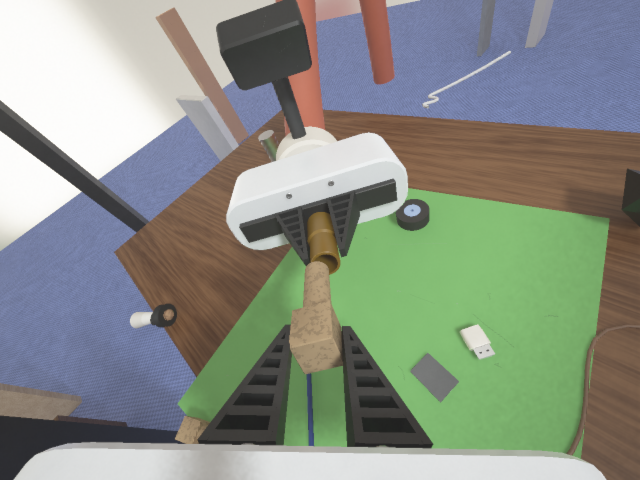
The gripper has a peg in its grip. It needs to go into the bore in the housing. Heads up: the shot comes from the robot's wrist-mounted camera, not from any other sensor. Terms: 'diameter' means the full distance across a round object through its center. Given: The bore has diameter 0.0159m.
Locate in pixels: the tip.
[316, 271]

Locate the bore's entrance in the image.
[325, 264]

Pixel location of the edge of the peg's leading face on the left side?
[304, 272]

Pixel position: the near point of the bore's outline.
[324, 254]

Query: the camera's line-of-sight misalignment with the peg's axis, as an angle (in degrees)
36

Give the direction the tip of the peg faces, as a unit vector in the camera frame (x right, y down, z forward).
[-0.02, -0.49, 0.87]

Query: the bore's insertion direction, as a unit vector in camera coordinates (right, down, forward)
[-0.06, -0.54, 0.84]

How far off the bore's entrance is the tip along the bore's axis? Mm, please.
4.3 mm

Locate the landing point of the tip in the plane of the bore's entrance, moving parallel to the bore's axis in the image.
[316, 267]

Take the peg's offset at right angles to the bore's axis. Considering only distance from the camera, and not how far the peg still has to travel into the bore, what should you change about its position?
Move it closer to the camera

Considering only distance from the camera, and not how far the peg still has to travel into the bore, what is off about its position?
It is too far from the camera

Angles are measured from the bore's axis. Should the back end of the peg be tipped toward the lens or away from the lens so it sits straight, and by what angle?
Away from the lens, 4°

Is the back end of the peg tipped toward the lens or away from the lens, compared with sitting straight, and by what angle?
Toward the lens, 4°

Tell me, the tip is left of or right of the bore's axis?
left

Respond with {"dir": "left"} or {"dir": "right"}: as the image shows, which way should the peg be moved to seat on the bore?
{"dir": "right"}

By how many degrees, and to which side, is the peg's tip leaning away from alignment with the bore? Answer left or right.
2 degrees, right

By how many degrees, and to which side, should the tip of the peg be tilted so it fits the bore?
2° to the left
